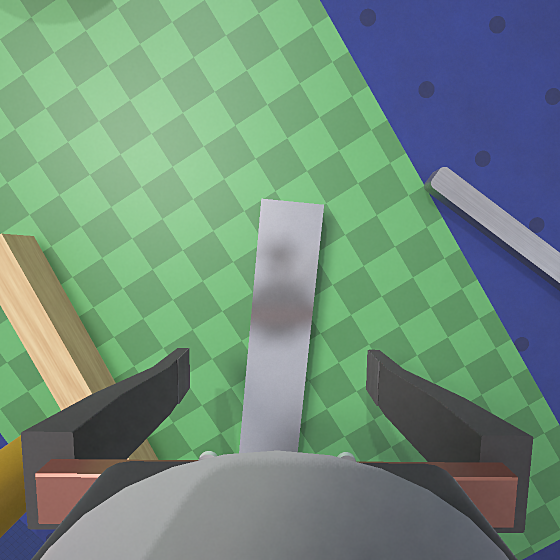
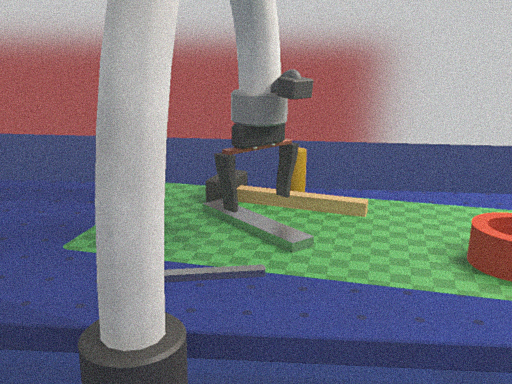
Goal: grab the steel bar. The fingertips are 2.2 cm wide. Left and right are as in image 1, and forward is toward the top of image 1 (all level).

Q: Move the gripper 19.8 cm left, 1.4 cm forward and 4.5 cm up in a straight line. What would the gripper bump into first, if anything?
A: Nothing
